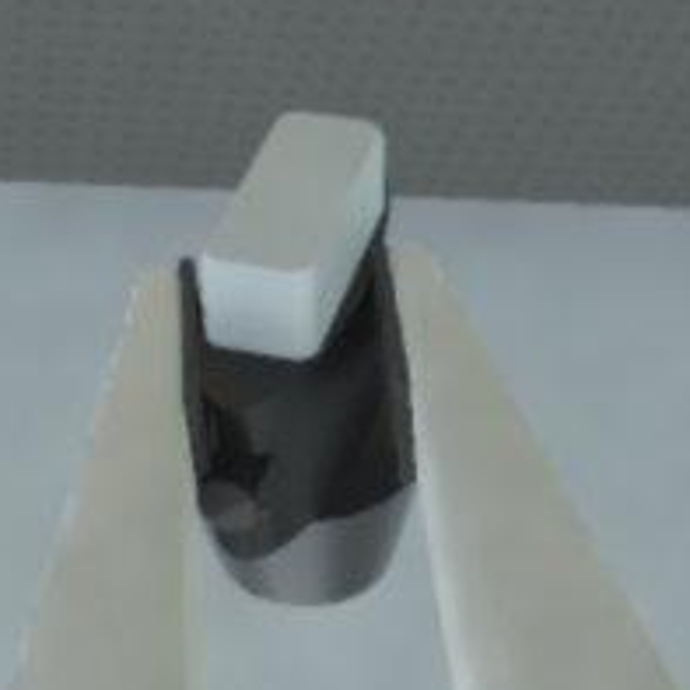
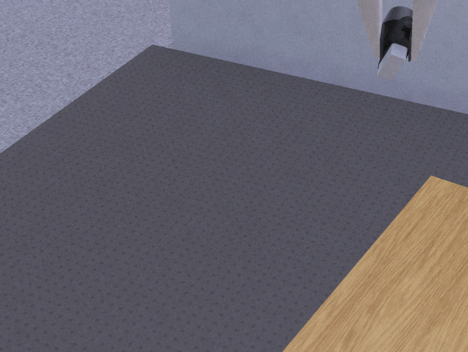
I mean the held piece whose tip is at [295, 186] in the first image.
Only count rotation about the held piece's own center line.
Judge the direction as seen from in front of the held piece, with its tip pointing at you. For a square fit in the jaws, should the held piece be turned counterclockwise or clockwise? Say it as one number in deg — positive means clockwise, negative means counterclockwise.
-21

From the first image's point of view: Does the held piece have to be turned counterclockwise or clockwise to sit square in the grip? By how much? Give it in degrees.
21° counterclockwise

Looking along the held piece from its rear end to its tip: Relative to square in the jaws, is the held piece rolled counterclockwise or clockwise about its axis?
counterclockwise

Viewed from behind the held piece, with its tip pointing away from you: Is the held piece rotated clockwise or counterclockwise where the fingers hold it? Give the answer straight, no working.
counterclockwise

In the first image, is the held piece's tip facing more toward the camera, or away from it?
toward
